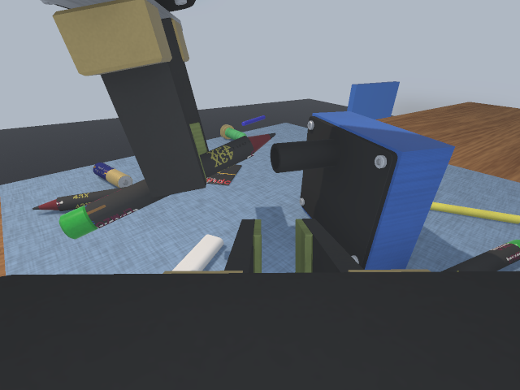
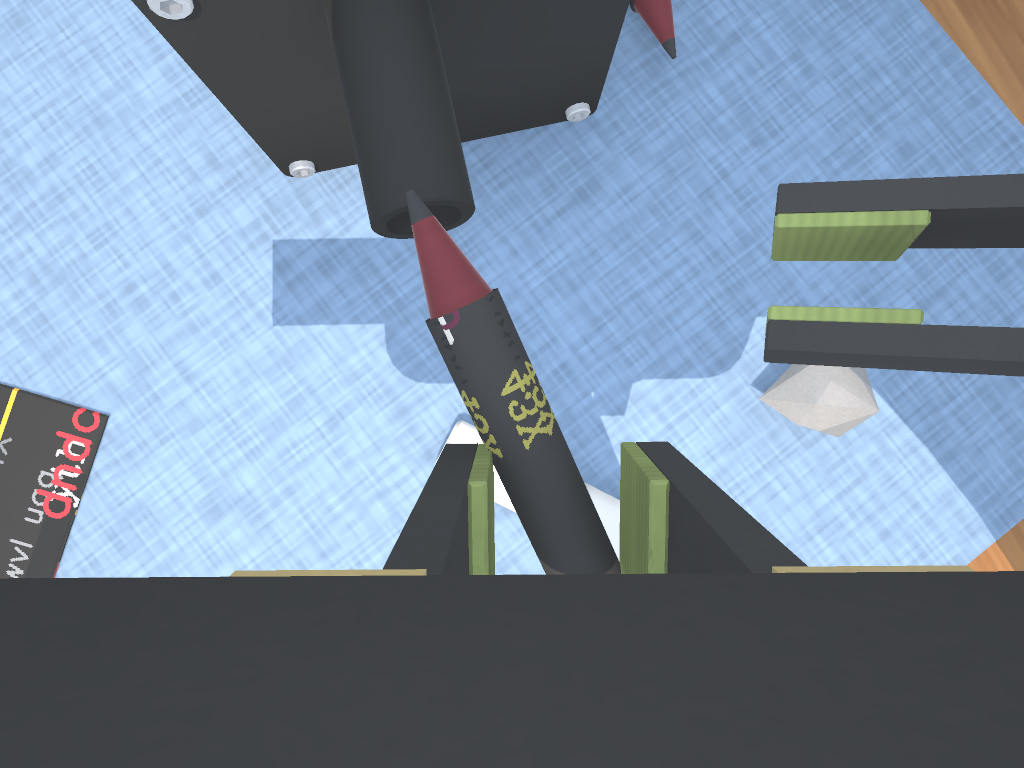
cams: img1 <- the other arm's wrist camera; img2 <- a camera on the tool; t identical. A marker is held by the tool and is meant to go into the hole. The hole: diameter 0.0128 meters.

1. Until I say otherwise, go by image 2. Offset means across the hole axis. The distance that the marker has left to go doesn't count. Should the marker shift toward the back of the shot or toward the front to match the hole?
Toward the back
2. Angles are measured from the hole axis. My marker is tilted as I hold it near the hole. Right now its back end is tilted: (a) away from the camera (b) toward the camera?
a
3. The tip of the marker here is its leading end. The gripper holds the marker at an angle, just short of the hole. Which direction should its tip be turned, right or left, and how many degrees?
Right, 13 degrees
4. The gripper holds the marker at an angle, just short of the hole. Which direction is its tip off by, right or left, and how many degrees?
Left, 13 degrees
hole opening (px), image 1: (274, 158)
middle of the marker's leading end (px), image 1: (275, 133)
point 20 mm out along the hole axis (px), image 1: (241, 161)
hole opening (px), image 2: (424, 220)
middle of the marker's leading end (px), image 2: (409, 191)
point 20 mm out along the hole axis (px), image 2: (449, 339)
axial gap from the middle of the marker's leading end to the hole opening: 0 mm
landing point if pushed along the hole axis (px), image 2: (408, 188)
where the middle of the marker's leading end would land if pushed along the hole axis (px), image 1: (275, 133)
